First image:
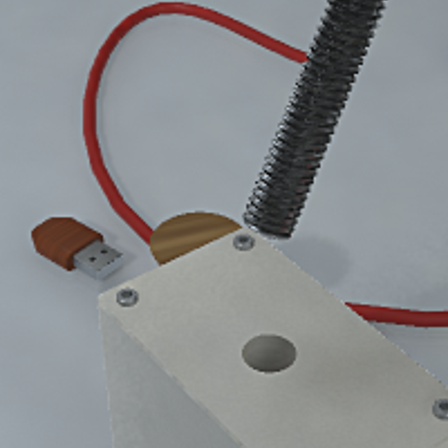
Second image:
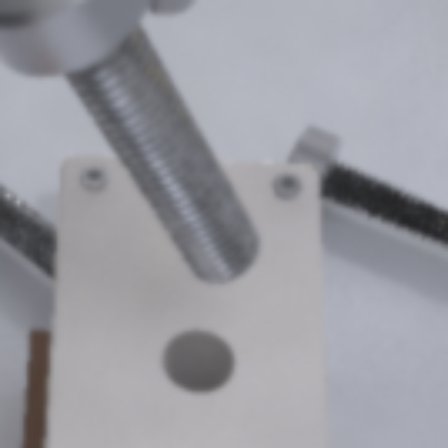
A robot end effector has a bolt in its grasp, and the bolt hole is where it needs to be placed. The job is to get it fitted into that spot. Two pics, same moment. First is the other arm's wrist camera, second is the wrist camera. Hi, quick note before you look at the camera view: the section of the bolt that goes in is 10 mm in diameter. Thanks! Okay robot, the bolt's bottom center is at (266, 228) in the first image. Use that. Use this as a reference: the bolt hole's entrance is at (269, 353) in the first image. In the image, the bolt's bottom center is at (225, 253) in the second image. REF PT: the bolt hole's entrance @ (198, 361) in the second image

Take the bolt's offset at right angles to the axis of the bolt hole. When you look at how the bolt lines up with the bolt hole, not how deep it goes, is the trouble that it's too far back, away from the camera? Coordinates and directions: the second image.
No
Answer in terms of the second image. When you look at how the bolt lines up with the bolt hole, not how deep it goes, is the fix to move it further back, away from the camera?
Yes
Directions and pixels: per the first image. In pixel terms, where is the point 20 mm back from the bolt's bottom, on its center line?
(306, 129)
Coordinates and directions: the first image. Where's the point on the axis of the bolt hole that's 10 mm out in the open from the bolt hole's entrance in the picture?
(270, 316)
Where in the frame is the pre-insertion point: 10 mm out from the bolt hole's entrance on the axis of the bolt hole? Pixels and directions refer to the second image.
(206, 325)
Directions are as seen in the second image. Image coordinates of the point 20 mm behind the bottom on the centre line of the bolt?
(171, 164)
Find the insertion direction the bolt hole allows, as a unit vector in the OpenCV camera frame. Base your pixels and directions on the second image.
[0.01, 0.40, 0.91]
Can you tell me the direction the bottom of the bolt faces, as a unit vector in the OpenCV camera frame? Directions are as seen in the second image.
[0.45, 0.37, 0.81]
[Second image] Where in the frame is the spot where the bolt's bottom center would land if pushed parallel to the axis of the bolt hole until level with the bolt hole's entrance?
(198, 371)
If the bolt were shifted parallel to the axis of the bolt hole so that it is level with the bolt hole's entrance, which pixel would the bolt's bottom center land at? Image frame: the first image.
(263, 348)
